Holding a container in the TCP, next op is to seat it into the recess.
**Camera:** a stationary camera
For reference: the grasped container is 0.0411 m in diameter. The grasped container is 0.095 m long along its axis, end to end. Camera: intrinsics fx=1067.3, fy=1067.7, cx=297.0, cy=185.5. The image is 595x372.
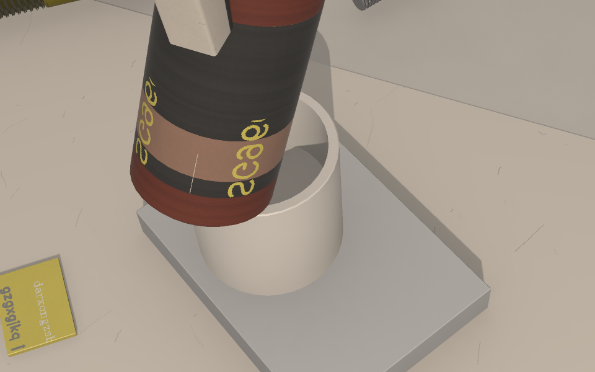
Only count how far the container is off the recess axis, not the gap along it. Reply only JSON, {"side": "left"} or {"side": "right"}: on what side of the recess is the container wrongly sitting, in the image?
{"side": "left"}
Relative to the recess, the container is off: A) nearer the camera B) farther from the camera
A
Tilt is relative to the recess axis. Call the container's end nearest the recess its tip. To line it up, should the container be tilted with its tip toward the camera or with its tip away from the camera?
Tilt it 14° with its tip away from the camera.
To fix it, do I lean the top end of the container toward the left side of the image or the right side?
Left side
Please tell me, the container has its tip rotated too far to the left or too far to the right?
Too far to the left.
